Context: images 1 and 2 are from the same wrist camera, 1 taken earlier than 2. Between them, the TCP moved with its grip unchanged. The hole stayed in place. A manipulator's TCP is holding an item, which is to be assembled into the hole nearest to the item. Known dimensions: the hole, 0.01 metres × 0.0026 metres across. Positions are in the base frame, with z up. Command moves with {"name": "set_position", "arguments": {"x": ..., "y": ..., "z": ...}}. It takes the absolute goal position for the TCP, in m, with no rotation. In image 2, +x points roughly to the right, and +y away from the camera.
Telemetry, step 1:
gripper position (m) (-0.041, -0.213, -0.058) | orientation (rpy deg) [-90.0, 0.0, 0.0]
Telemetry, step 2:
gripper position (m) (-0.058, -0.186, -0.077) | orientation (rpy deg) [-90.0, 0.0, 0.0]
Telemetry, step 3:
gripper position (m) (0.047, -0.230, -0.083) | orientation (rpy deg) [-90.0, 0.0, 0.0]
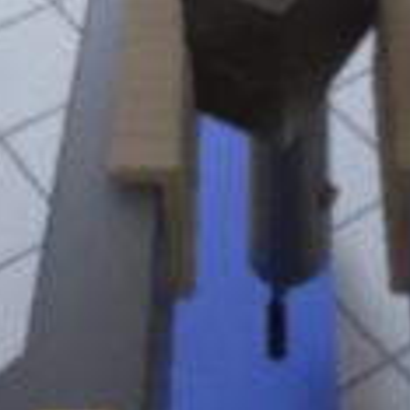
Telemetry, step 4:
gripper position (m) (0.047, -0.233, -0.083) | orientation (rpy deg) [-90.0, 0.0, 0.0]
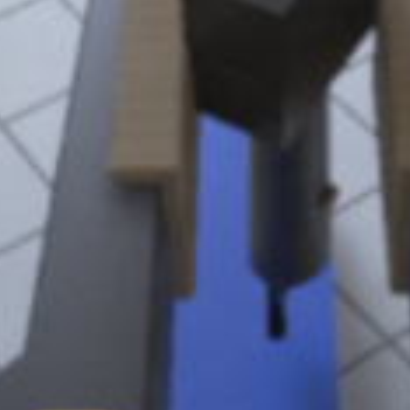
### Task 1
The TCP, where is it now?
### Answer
(0.047, -0.233, -0.083)

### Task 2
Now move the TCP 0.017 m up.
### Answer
{"name": "set_position", "arguments": {"x": 0.047, "y": -0.233, "z": -0.066}}

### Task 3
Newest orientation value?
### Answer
[-90.0, 0.0, 0.0]

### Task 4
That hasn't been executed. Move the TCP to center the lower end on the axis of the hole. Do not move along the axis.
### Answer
{"name": "set_position", "arguments": {"x": 0.045, "y": -0.233, "z": -0.083}}
